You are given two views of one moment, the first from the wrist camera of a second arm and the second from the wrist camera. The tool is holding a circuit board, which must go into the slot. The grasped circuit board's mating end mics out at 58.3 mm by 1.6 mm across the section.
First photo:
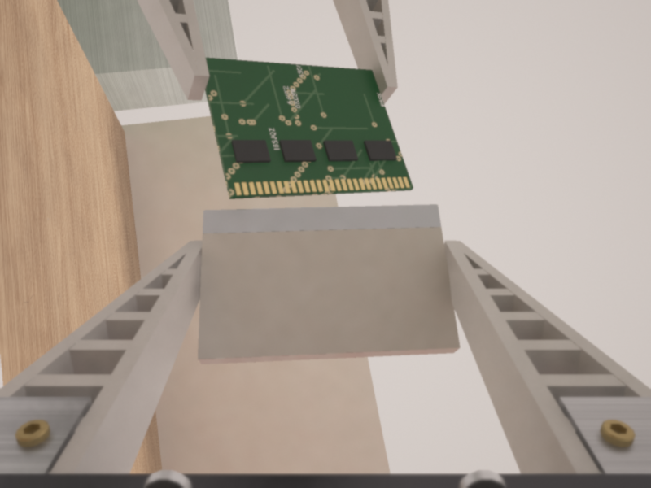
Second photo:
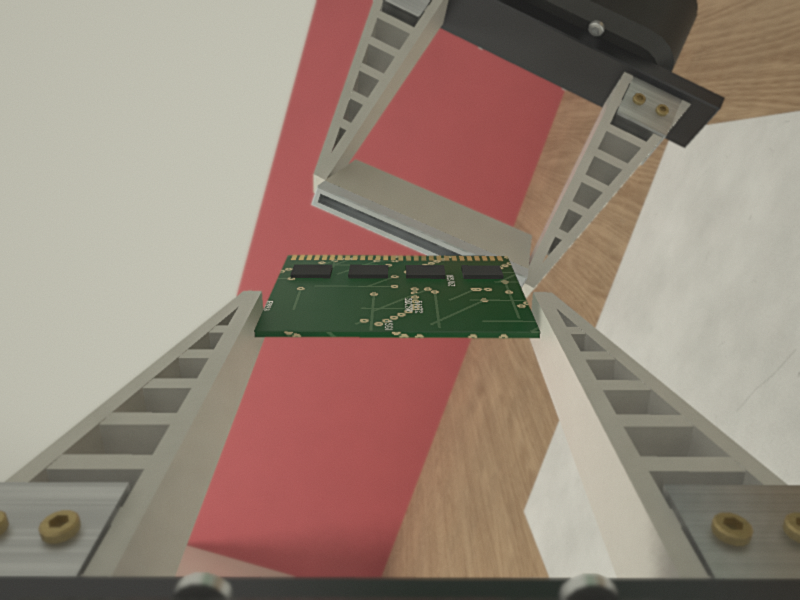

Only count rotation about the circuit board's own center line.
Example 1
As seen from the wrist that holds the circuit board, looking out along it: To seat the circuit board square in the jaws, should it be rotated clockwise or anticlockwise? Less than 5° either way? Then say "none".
none

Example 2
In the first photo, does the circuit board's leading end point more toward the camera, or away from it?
toward

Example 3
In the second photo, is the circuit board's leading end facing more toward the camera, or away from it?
away

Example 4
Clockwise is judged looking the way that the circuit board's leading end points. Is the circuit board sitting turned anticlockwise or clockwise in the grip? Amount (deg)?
0°
